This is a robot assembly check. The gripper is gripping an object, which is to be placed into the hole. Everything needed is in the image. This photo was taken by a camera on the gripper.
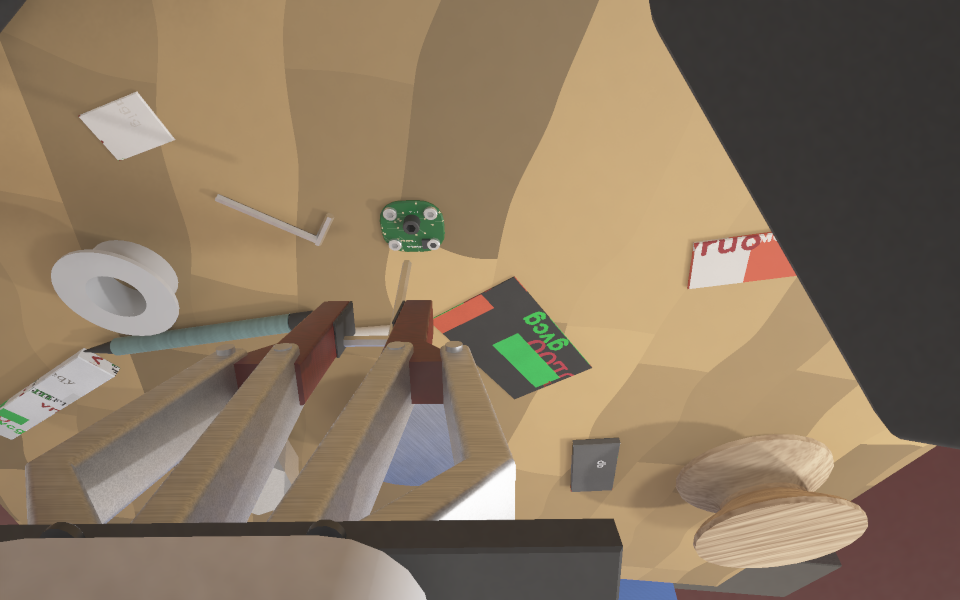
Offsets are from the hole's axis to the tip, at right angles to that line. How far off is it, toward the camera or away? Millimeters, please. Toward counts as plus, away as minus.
+0.9 mm

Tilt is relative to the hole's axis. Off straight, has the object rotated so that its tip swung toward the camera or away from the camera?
Away from the camera

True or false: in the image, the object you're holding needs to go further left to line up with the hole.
True

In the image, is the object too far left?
No
